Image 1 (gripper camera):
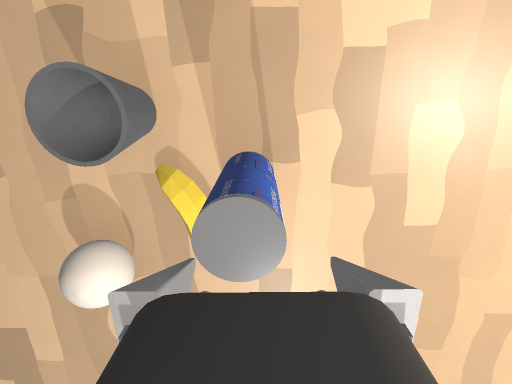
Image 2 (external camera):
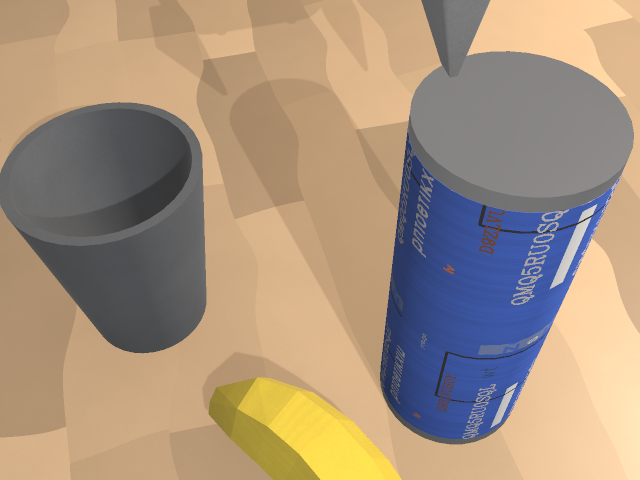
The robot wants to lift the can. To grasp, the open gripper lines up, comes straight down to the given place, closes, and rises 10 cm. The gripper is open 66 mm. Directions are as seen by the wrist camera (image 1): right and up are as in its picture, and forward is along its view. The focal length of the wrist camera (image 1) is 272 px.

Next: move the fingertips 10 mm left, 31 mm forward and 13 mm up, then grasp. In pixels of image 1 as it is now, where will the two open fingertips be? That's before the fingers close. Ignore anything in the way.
(190, 227) and (300, 226)

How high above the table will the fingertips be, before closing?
119 mm

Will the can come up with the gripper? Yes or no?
Yes

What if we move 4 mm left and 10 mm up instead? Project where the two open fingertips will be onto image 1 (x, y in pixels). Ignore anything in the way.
(186, 240) and (321, 239)

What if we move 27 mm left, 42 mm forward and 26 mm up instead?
(169, 204) and (271, 202)

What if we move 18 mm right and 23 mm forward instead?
(236, 251) and (351, 250)

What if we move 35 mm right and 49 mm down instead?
(265, 360) and (401, 360)
